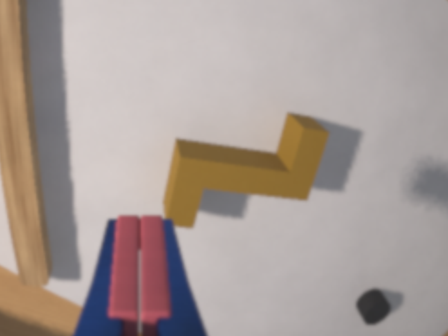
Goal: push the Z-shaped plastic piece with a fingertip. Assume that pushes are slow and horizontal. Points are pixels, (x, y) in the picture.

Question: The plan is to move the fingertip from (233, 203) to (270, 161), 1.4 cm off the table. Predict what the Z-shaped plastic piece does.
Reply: It slides, and turns counterclockwise by about 10° (seen from above).
